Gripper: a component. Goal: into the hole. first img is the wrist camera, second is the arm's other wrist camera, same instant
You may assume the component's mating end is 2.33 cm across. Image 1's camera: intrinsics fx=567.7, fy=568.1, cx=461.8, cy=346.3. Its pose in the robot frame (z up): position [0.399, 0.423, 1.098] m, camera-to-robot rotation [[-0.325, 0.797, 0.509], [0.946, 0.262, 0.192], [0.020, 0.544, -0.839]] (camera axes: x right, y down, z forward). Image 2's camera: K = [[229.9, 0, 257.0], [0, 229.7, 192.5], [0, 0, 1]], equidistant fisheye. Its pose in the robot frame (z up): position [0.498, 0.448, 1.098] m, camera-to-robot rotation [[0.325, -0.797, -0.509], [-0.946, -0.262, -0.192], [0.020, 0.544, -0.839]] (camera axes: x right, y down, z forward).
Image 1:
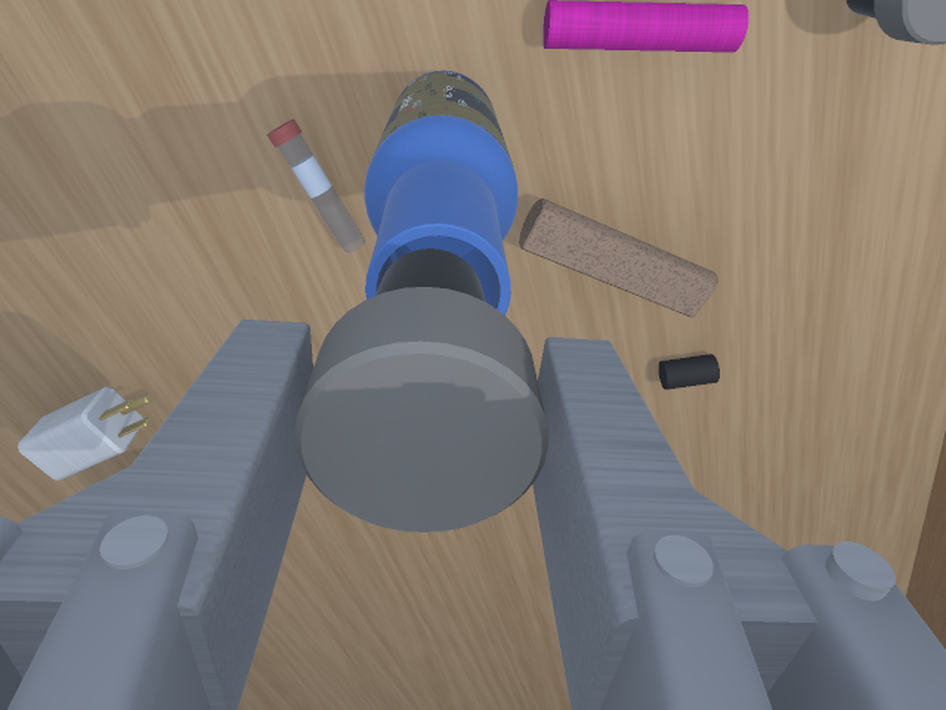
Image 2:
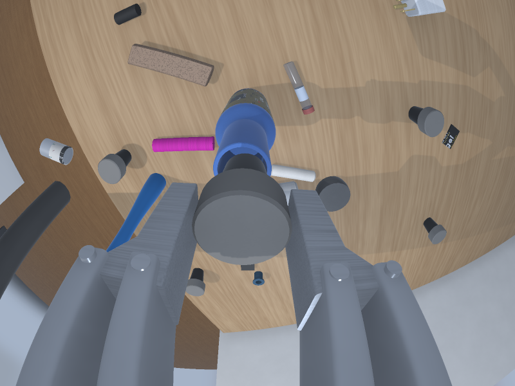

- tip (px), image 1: [431, 296]
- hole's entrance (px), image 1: [438, 294]
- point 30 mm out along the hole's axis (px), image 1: [435, 388]
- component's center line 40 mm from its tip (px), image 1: [423, 438]
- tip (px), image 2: [244, 172]
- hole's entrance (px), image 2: [242, 170]
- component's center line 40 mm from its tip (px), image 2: [241, 229]
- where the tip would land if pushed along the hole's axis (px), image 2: [245, 170]
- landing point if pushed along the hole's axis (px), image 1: [431, 292]

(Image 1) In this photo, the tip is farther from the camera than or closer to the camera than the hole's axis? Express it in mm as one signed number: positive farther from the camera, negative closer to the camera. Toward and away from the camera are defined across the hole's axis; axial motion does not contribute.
-0.2

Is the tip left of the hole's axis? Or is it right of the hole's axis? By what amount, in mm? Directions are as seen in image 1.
left, 1.4 mm

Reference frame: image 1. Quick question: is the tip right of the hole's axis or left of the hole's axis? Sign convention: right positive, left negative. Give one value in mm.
-1.4
